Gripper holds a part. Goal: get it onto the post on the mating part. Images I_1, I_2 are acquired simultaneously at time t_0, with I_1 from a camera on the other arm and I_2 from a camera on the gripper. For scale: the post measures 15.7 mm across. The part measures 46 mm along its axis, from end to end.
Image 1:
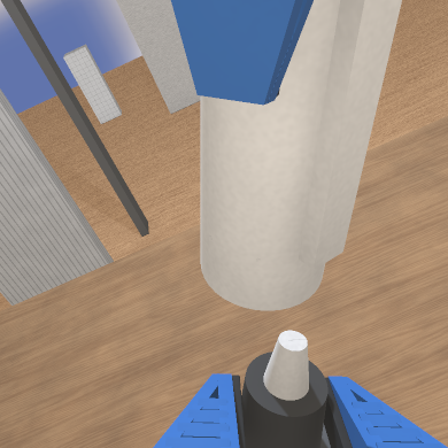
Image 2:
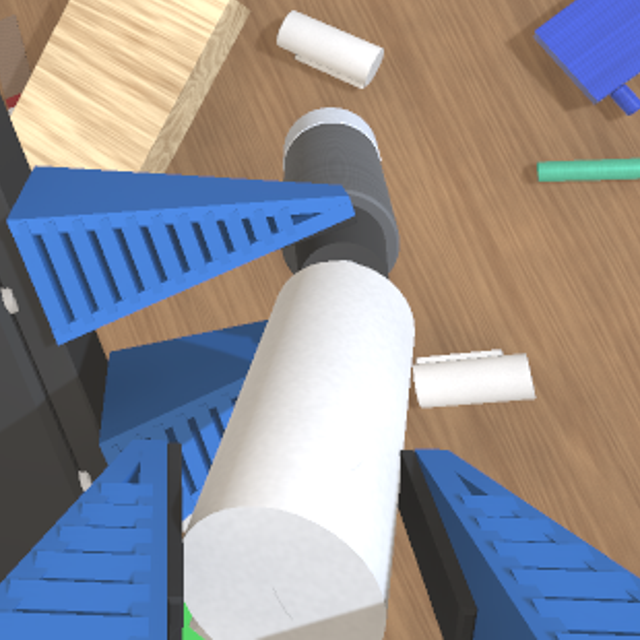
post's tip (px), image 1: (292, 340)
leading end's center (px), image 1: (261, 264)
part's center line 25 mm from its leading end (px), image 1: (275, 117)
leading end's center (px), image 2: (343, 322)
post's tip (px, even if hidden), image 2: (346, 311)
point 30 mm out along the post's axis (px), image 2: (360, 438)
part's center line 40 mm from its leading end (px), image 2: (289, 542)
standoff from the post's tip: 14.3 mm
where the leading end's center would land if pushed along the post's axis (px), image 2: (338, 273)
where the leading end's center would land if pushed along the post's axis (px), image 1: (252, 335)
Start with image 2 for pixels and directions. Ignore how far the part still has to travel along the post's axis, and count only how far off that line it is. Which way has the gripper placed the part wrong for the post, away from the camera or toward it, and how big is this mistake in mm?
Toward the camera, 6.5 mm.
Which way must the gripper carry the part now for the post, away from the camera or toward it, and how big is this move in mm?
Away from the camera, 6.5 mm.
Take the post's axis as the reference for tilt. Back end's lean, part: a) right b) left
b
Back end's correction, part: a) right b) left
a
